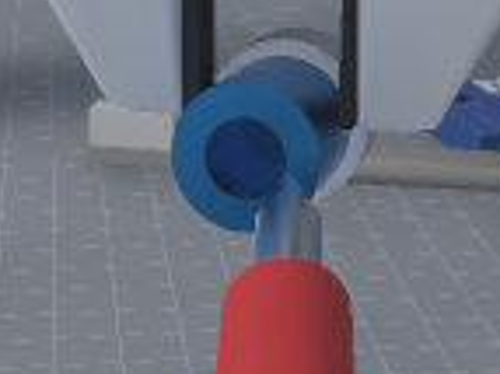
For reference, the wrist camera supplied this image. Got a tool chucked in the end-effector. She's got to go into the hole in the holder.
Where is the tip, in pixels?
[289, 178]

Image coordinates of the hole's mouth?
[245, 158]

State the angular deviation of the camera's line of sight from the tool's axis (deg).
28

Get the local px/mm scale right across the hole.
10.9

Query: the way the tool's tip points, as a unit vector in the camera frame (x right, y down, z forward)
[-0.01, -0.56, 0.83]

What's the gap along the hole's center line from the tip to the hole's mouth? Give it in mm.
0.5 mm

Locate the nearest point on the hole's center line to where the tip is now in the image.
[243, 160]

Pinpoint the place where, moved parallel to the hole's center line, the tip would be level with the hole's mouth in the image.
[290, 176]

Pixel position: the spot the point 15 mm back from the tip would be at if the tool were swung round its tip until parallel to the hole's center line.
[248, 222]

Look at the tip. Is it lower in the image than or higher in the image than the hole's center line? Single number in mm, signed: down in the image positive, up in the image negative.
+1.4

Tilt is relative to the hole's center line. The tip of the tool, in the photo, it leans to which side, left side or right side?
left

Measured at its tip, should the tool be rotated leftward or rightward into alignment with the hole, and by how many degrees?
Rightward, 12°

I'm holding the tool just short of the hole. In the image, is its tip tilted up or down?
Up

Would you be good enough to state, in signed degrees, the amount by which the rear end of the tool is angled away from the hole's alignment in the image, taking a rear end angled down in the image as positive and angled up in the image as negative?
+14°
